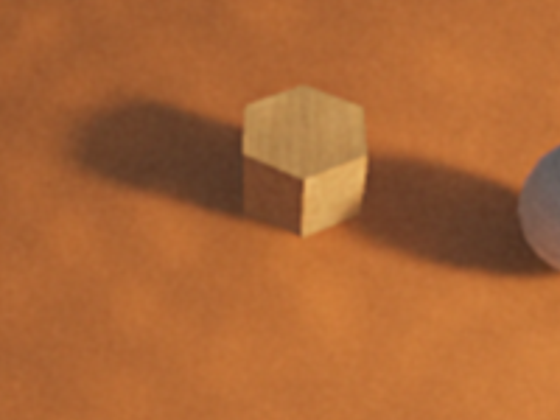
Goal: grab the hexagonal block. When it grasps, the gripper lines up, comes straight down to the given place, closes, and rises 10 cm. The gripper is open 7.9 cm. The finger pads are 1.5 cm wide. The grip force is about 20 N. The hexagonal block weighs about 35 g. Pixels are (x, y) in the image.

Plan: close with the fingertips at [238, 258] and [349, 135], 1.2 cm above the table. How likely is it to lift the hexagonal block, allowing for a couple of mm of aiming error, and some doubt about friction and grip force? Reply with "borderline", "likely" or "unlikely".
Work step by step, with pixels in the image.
Way in: clear.
The fingers overlap it by 2.1 cm from their tips.
Width at the pads: 4.5 cm
Once gripped, the pads press on it head-on.
Weight: about 35 g
Center of mass: [302, 160], 0.6 cm horizontally from the middle of where it's gripped
The pads can hold that.
Answer: likely
